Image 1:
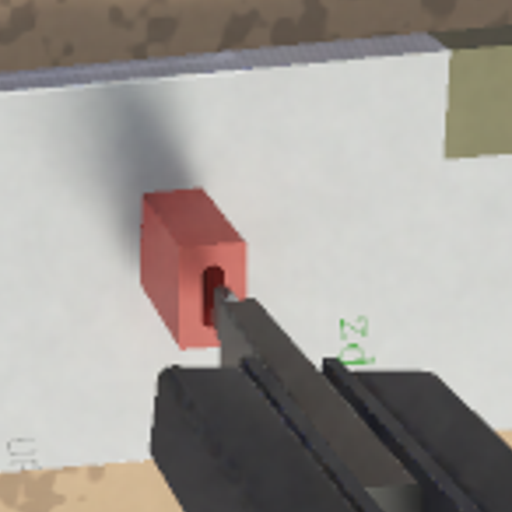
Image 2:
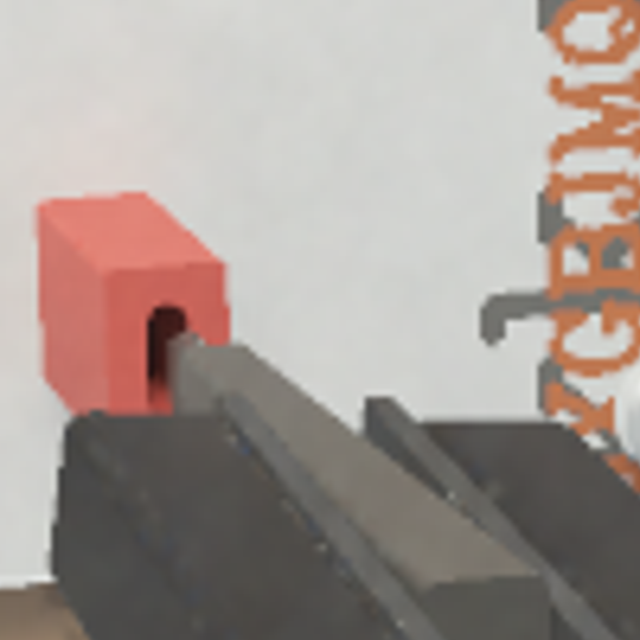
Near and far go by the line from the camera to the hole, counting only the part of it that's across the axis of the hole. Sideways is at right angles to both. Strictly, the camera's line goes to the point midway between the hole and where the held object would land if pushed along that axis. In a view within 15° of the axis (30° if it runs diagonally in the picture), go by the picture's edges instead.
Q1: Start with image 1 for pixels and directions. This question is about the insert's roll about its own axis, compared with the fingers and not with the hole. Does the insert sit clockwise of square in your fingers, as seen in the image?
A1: No

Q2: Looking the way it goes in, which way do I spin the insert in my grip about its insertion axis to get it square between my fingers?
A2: Clockwise
